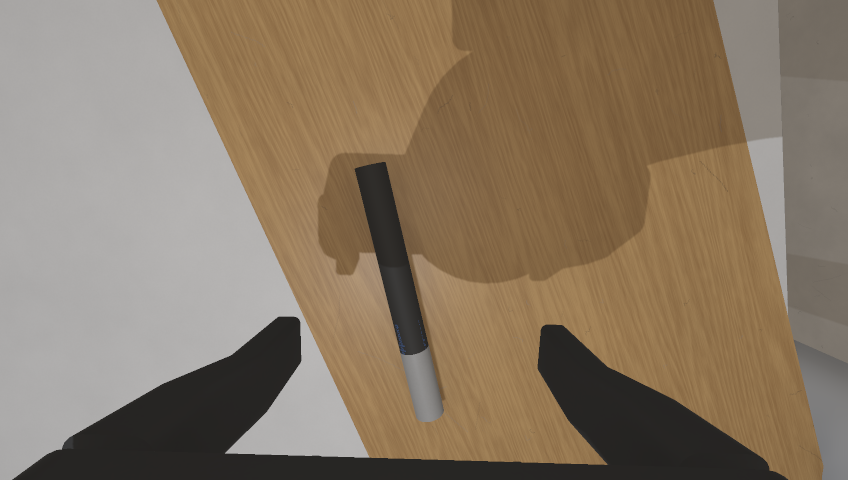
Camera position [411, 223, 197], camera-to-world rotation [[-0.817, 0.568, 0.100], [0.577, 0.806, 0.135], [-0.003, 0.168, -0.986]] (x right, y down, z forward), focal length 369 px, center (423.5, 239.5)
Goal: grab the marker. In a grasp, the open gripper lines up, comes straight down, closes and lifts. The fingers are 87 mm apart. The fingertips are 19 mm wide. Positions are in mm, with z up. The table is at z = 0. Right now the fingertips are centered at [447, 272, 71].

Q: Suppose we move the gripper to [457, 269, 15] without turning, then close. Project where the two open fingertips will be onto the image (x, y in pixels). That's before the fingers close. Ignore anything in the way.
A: [318, 299] and [488, 304]

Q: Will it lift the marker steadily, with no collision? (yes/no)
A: no
